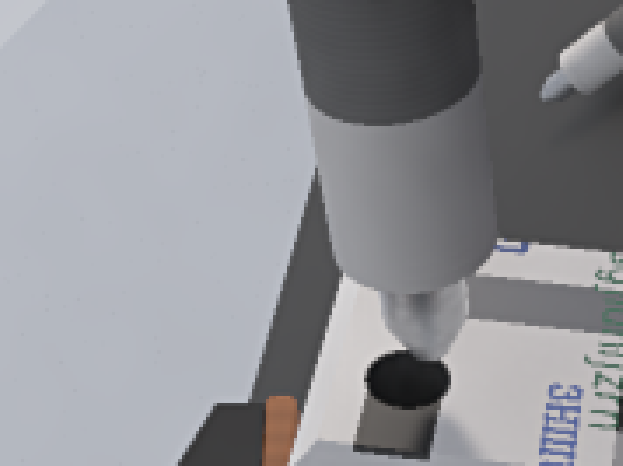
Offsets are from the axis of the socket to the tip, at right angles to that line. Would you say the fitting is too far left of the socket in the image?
No
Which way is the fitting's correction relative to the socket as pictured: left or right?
Left
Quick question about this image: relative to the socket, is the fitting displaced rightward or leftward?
It's displaced rightward.
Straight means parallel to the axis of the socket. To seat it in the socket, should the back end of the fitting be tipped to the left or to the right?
right
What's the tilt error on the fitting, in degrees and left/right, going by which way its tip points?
7° right
